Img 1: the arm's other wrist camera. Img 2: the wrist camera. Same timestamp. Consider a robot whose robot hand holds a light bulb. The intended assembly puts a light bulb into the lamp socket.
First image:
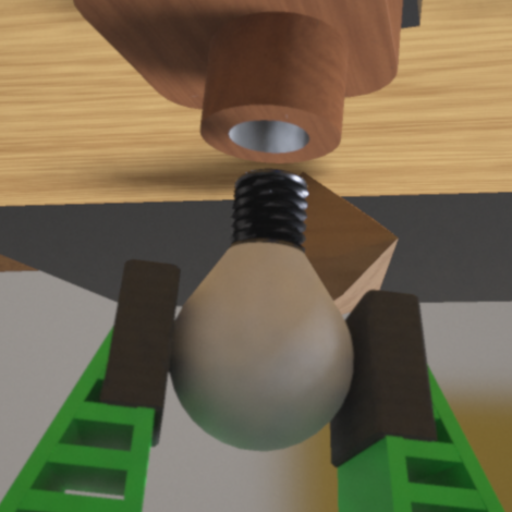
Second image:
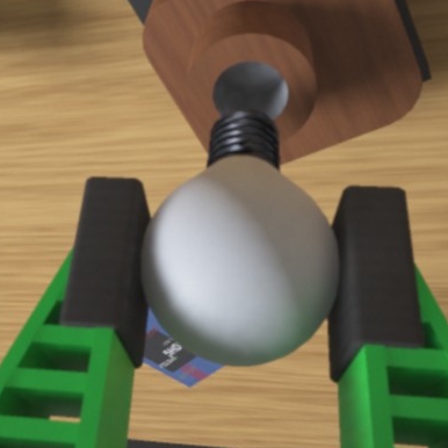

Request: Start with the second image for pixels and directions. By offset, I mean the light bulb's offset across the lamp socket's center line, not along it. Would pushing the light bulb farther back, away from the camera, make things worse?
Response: Yes
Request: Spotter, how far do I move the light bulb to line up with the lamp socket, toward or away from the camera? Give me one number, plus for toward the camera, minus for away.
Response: +2.7 mm
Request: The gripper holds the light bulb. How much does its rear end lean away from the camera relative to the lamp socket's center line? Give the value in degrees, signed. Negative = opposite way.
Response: +6
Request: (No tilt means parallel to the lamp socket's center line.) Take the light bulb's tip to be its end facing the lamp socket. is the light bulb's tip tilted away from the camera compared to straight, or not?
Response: no
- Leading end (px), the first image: (271, 183)
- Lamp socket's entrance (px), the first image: (269, 137)
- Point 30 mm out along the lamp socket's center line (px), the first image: (251, 316)
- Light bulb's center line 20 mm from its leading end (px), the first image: (262, 306)
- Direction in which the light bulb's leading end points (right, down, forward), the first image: [0.10, -0.96, 0.26]
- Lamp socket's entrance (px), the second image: (249, 95)
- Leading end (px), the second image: (244, 135)
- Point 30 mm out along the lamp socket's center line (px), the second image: (247, 203)
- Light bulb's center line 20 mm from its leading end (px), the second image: (240, 223)
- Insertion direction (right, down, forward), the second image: [0.11, -0.61, 0.78]
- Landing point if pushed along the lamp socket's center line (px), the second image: (245, 108)
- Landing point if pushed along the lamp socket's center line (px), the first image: (276, 131)
